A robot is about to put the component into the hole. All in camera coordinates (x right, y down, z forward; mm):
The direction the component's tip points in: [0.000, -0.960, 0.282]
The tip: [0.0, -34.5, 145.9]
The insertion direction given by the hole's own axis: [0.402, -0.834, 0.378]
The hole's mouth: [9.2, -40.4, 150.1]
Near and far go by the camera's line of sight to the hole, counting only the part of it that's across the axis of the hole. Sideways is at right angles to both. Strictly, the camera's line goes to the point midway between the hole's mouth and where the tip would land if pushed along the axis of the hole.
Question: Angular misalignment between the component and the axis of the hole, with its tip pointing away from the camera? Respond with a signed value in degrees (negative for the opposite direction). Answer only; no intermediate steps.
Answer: -2

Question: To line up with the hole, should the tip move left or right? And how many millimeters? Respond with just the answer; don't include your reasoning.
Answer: right, 5.7 mm

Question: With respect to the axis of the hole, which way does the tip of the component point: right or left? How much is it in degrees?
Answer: left, 25°
